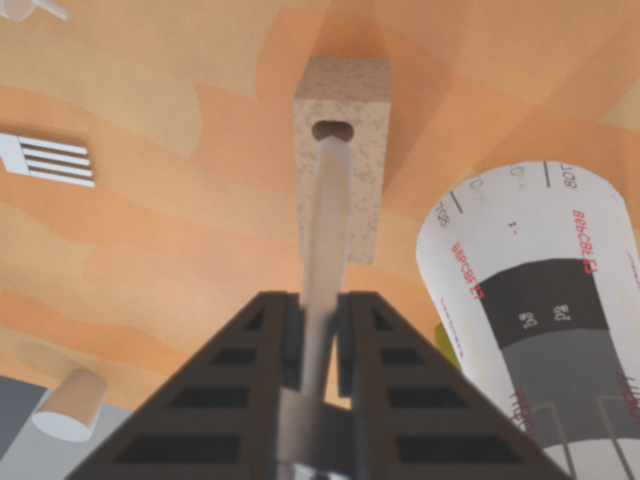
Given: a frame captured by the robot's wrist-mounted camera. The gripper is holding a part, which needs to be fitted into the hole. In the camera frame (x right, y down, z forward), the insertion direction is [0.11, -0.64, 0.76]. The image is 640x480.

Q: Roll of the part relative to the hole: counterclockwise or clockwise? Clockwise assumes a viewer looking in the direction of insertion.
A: Clockwise
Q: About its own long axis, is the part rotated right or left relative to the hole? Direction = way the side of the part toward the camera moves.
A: Right
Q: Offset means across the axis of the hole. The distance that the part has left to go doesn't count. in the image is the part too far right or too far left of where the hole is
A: too far right
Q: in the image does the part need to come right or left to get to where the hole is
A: left
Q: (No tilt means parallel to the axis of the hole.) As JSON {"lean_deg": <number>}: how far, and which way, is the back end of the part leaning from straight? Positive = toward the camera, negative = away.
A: {"lean_deg": -3}
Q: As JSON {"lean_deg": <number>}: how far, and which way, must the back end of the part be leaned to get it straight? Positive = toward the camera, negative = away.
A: {"lean_deg": 3}
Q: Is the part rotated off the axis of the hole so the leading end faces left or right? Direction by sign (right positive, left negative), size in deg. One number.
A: -2
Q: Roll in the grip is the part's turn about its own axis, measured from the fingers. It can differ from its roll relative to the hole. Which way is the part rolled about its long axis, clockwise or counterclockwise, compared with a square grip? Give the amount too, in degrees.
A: 26° clockwise
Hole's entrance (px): (332, 132)
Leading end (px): (336, 143)
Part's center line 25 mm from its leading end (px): (330, 199)
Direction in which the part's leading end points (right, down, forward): [0.08, -0.68, 0.72]
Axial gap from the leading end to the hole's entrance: 6.1 mm
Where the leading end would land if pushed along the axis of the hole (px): (338, 133)
